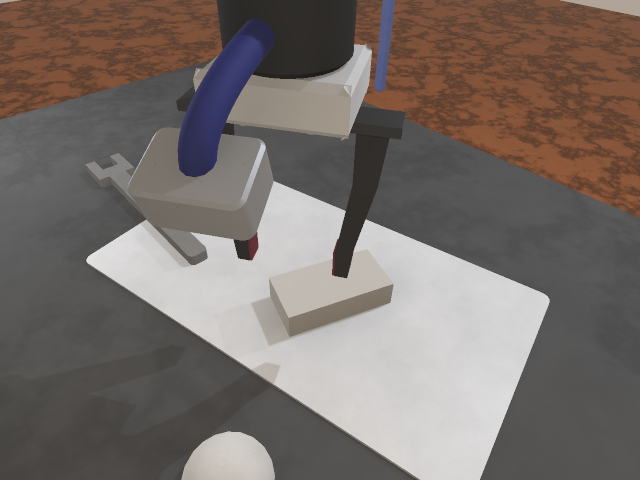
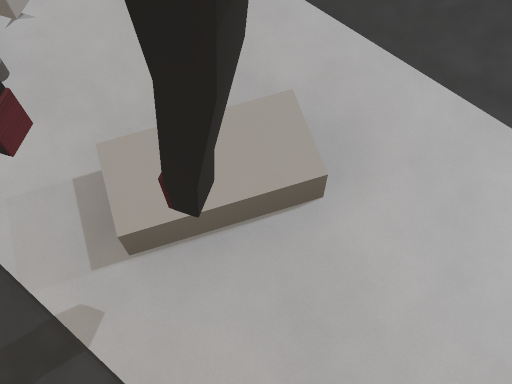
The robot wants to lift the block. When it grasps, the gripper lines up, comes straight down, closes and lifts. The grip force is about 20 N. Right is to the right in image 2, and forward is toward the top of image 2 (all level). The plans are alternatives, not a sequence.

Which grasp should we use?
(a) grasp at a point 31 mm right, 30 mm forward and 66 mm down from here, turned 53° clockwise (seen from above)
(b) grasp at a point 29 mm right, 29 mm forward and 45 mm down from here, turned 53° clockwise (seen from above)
(a)

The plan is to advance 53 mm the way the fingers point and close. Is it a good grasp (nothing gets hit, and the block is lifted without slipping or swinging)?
No

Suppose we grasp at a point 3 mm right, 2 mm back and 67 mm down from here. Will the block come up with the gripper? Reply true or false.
false

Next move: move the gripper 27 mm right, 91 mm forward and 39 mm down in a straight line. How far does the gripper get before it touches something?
All the way

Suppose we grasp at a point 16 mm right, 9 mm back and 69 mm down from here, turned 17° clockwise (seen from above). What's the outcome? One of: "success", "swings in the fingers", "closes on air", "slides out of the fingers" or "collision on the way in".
collision on the way in

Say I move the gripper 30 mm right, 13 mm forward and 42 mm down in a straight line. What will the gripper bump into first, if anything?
Nothing

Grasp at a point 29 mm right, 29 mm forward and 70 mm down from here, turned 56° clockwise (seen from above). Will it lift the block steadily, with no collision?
Yes.

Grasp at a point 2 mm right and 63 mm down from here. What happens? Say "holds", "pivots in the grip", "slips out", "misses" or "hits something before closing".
slips out

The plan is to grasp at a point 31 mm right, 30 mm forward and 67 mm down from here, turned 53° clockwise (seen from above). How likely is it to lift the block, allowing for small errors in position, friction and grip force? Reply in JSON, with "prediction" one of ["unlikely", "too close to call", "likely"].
{"prediction": "likely"}

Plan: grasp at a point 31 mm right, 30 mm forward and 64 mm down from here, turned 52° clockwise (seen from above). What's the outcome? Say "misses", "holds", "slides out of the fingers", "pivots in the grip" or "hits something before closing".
holds

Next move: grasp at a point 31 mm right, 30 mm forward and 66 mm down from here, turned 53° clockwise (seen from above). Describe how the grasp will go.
It's held firmly, and lifts cleanly.

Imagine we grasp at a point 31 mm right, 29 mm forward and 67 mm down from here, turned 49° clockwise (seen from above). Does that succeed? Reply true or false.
true
